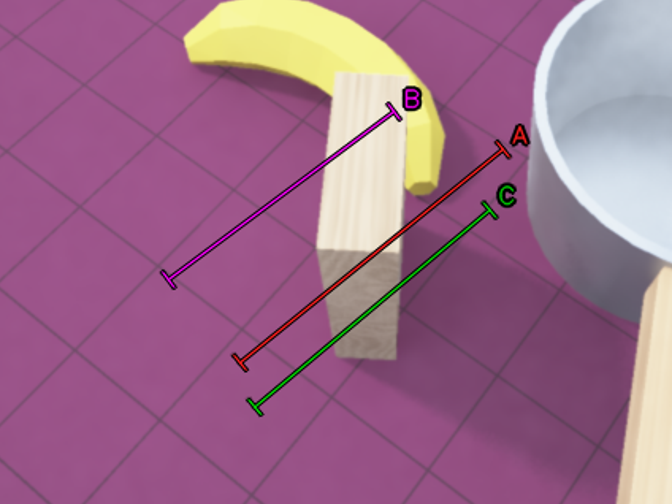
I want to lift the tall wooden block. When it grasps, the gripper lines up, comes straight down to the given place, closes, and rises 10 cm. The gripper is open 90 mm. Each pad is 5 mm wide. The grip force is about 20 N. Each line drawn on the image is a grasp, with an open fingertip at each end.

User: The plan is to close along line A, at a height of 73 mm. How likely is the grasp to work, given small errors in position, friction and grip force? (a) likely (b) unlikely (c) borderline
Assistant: b
